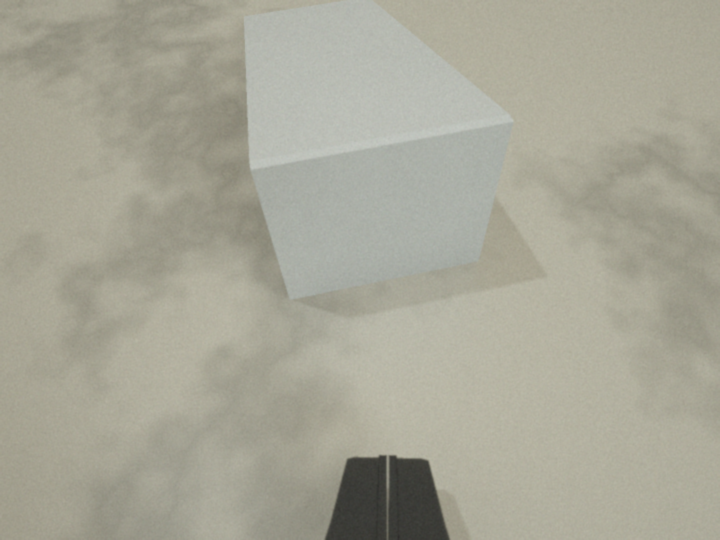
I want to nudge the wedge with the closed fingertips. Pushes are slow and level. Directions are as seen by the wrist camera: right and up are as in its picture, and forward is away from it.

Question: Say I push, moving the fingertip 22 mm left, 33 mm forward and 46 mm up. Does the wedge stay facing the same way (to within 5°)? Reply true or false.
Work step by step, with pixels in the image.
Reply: The push goes from (387, 472) to (282, 213).
In the image, it goes mostly up.
The center of mass is at (346, 116). Projected to the push's height, it's at (347, 125).
The push's line passes left of the center of mass.
Pushing up, left of the center of mass, turns it clockwise.
Answer: false

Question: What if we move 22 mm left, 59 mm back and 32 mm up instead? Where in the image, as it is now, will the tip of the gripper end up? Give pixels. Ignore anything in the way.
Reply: (3, 286)

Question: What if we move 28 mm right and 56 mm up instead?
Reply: (559, 129)
